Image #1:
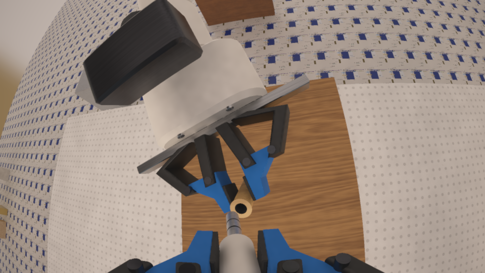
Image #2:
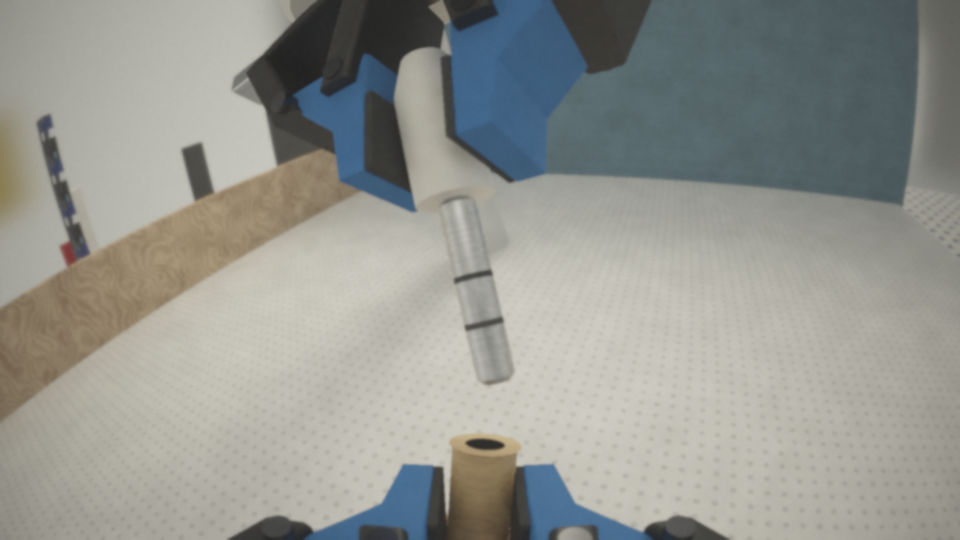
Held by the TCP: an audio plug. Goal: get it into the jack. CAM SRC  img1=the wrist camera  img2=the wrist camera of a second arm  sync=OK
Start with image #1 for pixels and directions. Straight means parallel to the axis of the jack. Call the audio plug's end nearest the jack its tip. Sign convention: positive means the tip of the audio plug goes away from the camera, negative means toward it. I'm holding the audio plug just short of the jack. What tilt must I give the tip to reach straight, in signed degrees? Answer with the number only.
-12
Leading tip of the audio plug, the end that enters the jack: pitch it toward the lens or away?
Toward the lens
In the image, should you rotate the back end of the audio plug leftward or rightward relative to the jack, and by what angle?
Leftward, 13°
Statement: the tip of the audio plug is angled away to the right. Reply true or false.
false
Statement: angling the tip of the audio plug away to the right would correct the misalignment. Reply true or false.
true
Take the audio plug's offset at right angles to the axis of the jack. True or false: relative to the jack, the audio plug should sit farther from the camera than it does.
True
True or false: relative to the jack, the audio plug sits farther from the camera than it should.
False
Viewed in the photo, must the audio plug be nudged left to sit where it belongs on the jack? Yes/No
No
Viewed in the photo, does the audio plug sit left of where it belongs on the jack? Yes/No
Yes
